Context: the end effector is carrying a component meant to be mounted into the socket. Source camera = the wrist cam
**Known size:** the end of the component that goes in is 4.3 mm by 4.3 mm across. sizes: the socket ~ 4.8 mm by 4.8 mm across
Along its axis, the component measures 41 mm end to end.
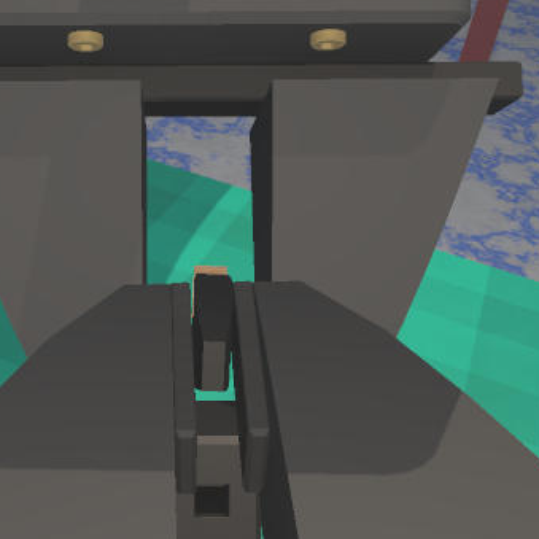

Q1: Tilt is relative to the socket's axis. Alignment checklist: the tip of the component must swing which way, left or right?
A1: left
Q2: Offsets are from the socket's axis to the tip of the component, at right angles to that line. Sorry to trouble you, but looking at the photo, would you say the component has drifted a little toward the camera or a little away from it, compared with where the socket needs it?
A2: toward
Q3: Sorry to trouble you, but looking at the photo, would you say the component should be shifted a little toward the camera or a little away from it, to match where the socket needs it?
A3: away
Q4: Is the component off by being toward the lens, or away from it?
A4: Toward the lens, 30.9 mm.
